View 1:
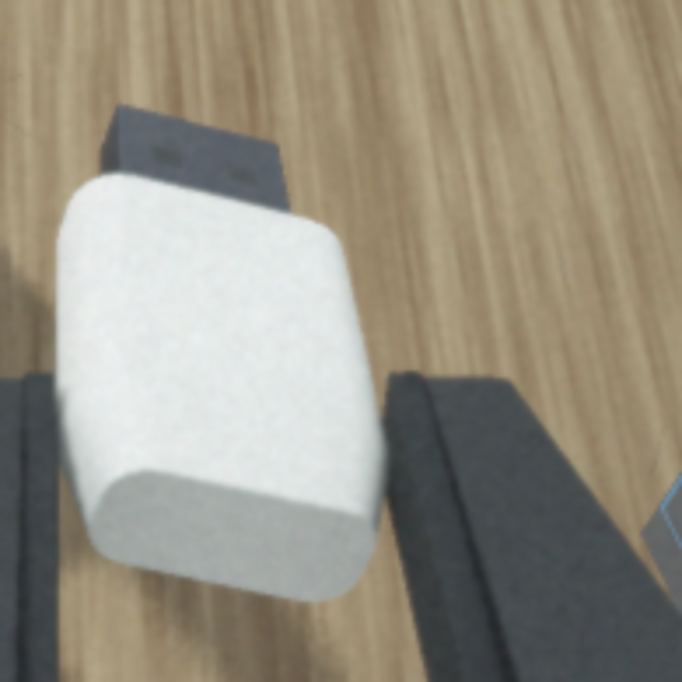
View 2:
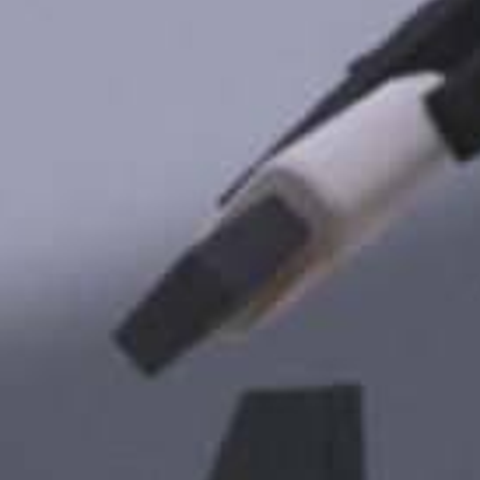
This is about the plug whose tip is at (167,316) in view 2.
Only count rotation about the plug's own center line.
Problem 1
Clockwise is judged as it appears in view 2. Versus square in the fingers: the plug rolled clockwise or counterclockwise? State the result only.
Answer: Counterclockwise
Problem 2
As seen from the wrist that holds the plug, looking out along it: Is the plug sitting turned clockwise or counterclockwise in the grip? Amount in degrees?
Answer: Clockwise, 16 degrees
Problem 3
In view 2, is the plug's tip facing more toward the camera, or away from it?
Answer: Toward
